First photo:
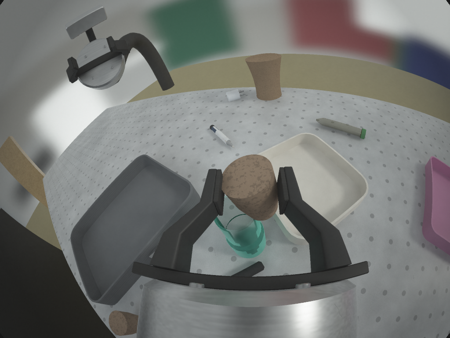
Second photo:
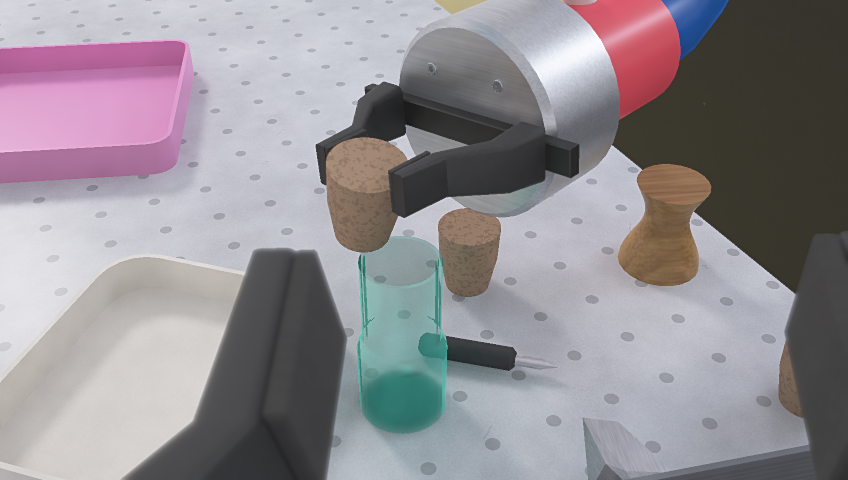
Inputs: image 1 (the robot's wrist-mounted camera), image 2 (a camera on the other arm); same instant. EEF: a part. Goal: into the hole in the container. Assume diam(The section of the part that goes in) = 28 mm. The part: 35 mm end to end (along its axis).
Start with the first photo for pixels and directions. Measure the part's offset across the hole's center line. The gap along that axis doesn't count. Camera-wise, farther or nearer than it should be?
Nearer
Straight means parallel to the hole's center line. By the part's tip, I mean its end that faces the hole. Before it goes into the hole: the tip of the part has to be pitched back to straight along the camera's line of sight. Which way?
Away from the lens
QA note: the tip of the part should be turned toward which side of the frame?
Left
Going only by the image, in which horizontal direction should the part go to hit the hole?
Leftward
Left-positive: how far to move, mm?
19.6 mm
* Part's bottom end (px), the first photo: x=262, y=206
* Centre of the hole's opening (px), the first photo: x=234, y=211
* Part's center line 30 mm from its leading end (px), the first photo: x=248, y=179
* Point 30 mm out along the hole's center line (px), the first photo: x=223, y=187
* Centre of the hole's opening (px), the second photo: x=400, y=261
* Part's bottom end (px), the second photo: x=362, y=232
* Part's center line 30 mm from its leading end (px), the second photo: x=367, y=174
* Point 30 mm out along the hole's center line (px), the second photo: x=399, y=194
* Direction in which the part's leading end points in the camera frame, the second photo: [-0.10, 0.69, 0.72]
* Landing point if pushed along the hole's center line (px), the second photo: x=362, y=239
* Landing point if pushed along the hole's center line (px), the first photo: x=263, y=208
